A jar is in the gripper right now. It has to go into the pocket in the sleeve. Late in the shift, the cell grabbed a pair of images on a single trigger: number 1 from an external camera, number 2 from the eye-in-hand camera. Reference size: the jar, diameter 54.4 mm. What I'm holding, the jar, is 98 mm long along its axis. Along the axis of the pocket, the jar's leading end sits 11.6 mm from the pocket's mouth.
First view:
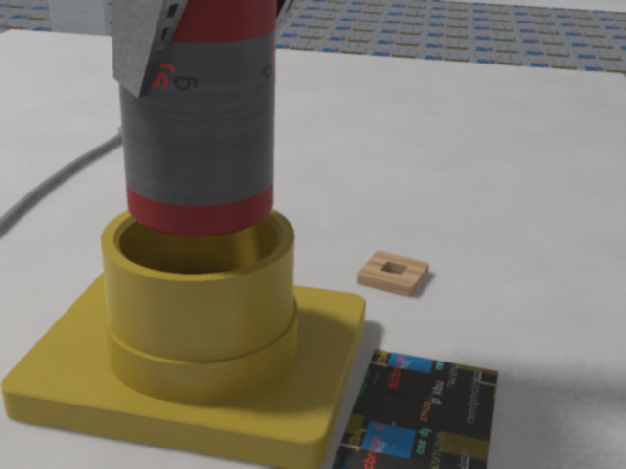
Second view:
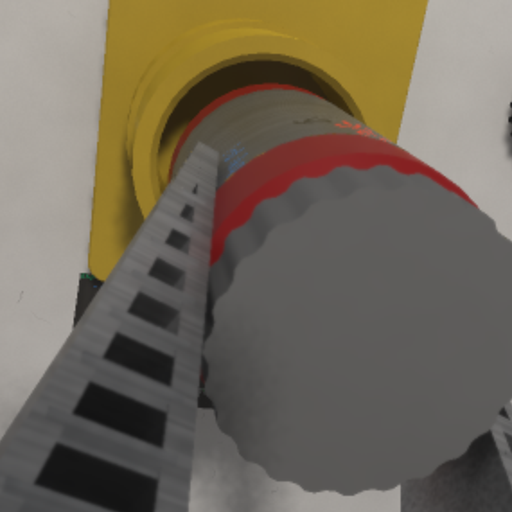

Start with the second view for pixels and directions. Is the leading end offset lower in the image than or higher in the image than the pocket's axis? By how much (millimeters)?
lower, 1.2 mm
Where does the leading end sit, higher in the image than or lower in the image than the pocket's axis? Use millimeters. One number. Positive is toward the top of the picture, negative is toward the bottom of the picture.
-1.2
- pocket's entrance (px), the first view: [199, 233]
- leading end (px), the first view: [201, 207]
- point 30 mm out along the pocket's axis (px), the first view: [196, 160]
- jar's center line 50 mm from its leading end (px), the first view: [197, 77]
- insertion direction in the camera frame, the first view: [-0.03, 0.89, 0.45]
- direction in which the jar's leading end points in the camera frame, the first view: [-0.04, 0.90, 0.44]
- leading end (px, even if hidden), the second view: [269, 184]
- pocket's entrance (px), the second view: [264, 169]
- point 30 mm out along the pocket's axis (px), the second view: [283, 198]
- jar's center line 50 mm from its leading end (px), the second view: [308, 246]
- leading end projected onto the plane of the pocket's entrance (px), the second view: [262, 174]
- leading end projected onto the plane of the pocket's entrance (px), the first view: [202, 234]
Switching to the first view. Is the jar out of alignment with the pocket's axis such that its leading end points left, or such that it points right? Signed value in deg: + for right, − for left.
0
